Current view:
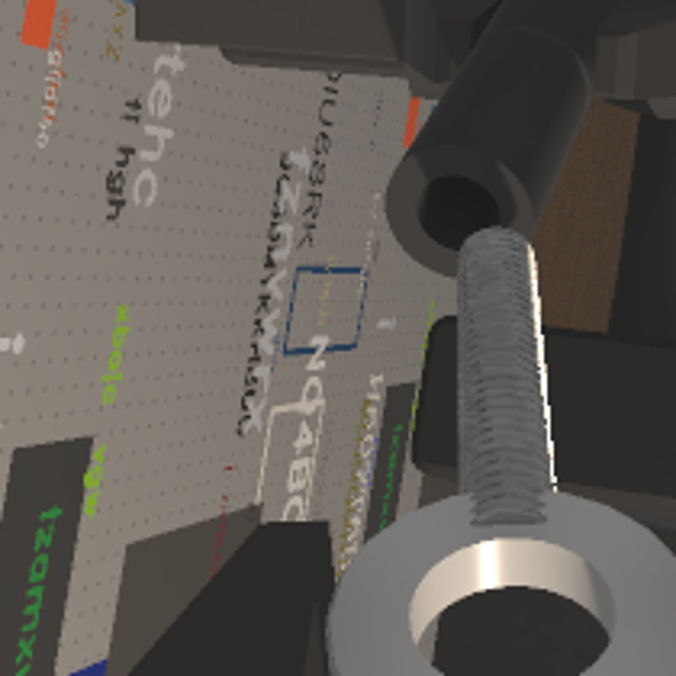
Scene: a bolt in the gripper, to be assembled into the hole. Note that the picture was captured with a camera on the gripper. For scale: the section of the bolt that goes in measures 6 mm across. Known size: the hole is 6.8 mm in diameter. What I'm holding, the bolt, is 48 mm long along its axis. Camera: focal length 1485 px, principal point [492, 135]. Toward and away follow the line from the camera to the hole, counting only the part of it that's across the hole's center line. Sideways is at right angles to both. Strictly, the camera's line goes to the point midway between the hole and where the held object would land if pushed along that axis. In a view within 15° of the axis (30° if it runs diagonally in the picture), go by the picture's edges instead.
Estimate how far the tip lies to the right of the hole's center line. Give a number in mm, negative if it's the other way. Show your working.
Tip at [496, 258], hole at [458, 213]
Gap along the axis ≈ 2.8 mm
Pushed straight in, it lands at [504, 239]
Its miss has a component of 53.1 px right
Scale that way ≈ 12.84 px/mm
Offset = 53.1 / 12.84 = 4.1 mm
Answer: 4.1

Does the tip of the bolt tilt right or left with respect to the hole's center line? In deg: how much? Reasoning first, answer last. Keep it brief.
Tip at [496, 258]
30 mm back along its center line: [508, 535]
If it were straight, that would be at [375, 520]
The difference has a component of 125.7 px right
At about 17.11 px/mm, that's 125.7 / 17.11 = 7.3 mm
Its back end leans asin(7.3 / 30) = 14° that way, so its tip points left
Answer: 14° left

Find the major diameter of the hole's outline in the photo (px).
87

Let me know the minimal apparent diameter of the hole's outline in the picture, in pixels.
72

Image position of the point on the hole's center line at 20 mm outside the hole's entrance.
[380, 361]

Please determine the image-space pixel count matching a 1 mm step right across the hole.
12.8

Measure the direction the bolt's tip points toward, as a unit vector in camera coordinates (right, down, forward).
[-0.02, -0.46, 0.89]

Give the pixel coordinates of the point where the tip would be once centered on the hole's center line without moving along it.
[448, 232]
